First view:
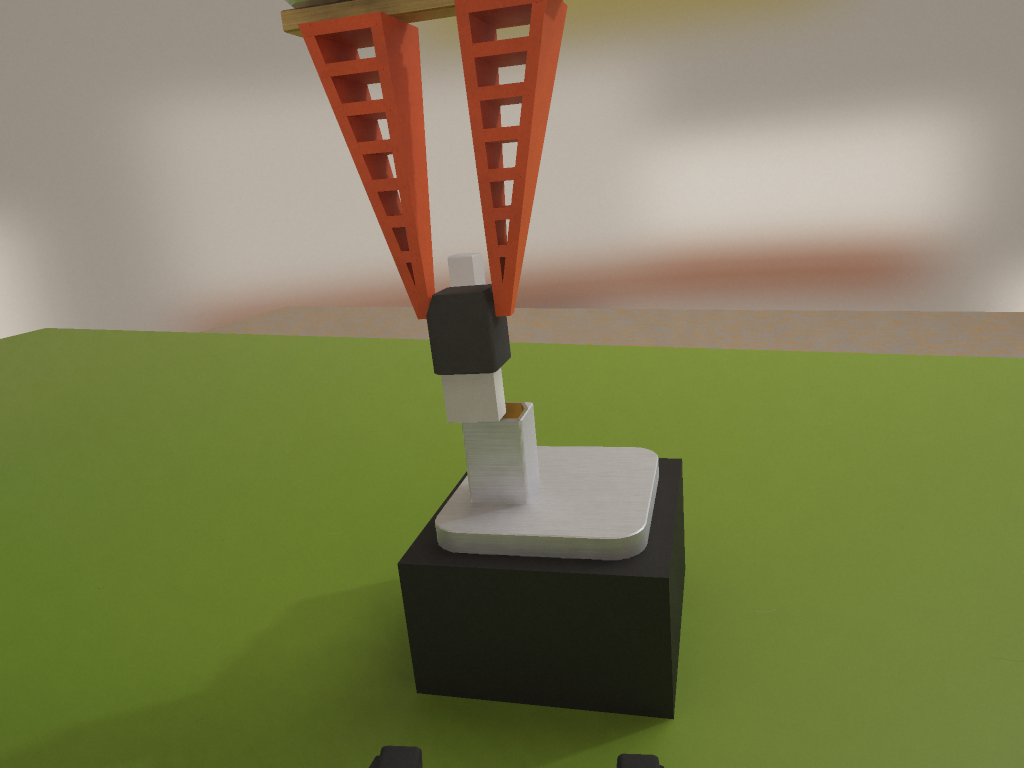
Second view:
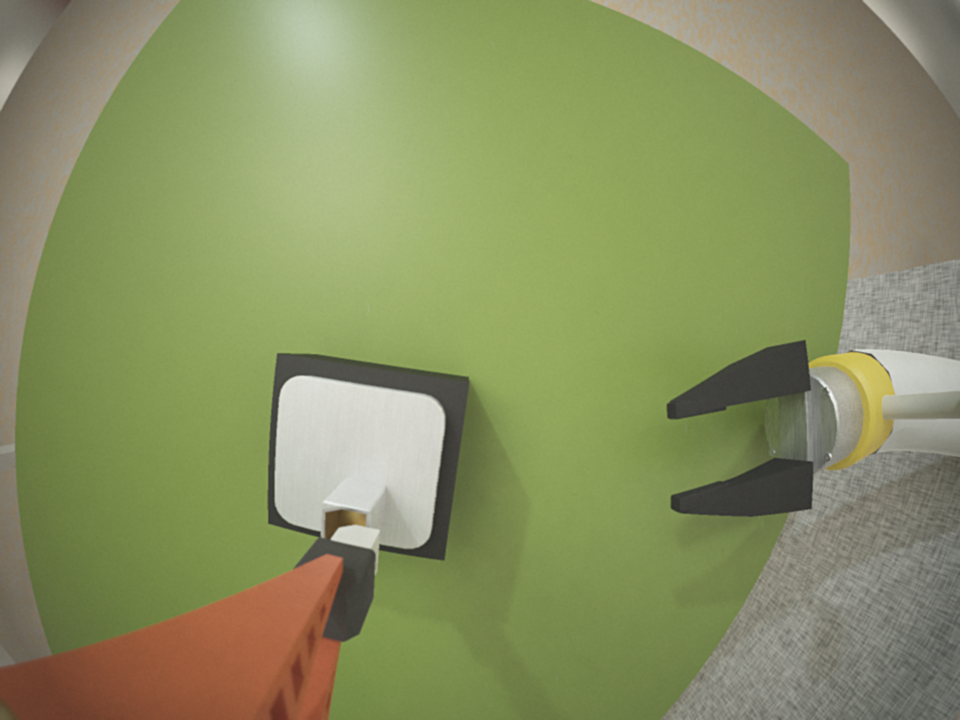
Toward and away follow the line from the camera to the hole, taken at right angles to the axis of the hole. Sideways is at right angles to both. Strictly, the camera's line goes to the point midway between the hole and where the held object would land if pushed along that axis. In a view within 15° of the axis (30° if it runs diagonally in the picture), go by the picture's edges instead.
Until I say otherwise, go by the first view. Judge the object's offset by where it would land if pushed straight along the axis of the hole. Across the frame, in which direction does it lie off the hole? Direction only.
left
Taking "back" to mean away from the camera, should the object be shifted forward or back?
back
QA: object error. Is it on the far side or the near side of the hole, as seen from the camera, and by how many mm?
Near side, 3.8 mm
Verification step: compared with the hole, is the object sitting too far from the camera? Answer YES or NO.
NO
